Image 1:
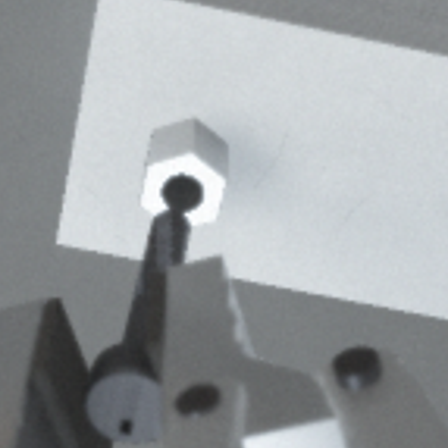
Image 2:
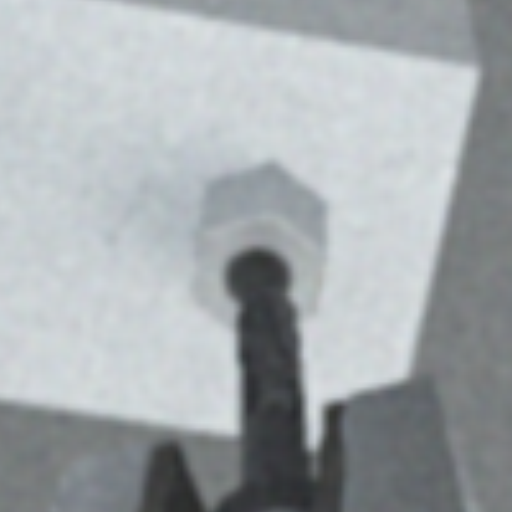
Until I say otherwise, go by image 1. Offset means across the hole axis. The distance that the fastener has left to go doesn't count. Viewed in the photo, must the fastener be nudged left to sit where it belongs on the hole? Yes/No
No
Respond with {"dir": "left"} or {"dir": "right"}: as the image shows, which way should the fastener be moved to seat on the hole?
{"dir": "right"}
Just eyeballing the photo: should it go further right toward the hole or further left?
It should go further right.
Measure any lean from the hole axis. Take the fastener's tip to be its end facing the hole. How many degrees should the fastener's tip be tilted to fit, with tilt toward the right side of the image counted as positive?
-3°
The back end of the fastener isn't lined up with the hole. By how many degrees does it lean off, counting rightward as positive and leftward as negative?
-3°
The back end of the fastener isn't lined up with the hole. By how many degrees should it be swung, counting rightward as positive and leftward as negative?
+3°
